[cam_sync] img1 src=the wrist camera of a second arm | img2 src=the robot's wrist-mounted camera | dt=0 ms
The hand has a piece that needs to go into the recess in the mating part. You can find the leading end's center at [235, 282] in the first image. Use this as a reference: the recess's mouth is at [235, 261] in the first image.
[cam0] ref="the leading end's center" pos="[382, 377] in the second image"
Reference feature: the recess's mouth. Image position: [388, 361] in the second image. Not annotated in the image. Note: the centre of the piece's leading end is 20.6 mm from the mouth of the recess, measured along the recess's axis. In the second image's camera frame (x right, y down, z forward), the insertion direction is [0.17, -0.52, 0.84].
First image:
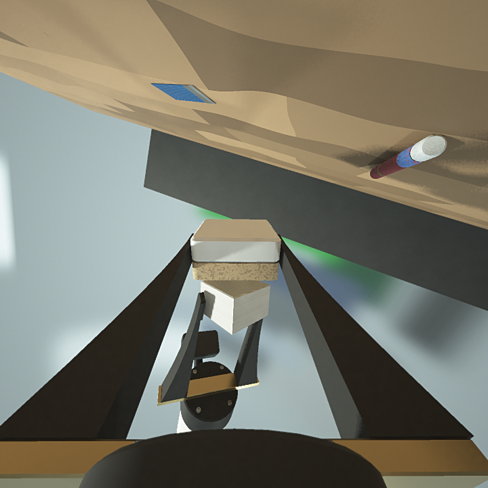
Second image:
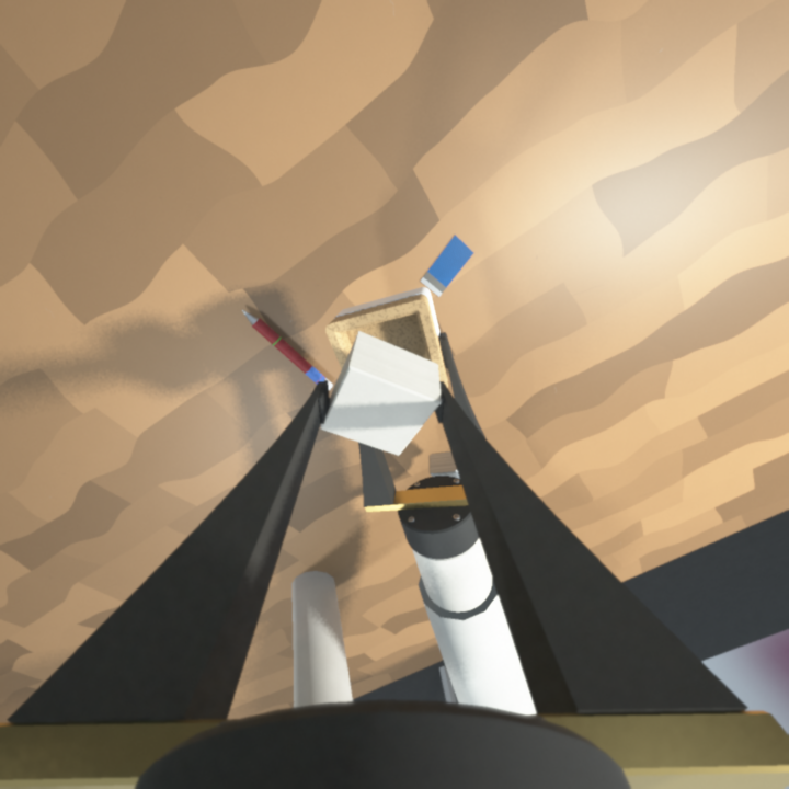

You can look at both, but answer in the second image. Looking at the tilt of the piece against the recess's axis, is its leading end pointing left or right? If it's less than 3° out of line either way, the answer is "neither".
left

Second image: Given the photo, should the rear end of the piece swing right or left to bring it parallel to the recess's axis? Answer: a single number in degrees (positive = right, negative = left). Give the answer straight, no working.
-8

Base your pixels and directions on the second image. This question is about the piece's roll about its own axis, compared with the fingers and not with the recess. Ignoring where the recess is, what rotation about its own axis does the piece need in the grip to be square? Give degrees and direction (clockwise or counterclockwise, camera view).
24° counterclockwise

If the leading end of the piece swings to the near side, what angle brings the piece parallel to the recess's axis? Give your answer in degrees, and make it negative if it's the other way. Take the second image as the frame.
-7
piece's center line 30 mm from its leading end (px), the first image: [234, 313]
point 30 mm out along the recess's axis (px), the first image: [235, 291]
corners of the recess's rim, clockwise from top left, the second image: [338, 334], [416, 314], [435, 387], [364, 399]
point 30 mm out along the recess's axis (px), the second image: [379, 386]
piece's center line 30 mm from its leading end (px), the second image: [377, 416]
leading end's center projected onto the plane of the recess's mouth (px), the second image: [388, 361]
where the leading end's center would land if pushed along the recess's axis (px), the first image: [235, 261]
